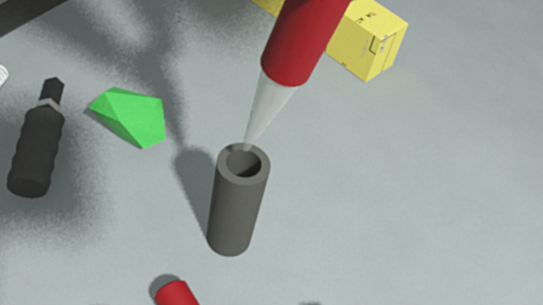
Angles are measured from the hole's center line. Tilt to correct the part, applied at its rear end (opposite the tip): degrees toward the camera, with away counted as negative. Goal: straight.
-7°
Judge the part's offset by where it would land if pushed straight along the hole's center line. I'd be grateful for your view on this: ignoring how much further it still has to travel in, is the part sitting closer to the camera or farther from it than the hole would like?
closer
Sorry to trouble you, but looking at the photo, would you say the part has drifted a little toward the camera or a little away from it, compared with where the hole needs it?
toward
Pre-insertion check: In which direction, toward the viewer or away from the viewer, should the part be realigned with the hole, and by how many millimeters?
Away from the viewer, 2.3 mm
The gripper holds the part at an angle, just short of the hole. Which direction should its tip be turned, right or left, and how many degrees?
Right, 9 degrees
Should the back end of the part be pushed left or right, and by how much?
Left, 9°
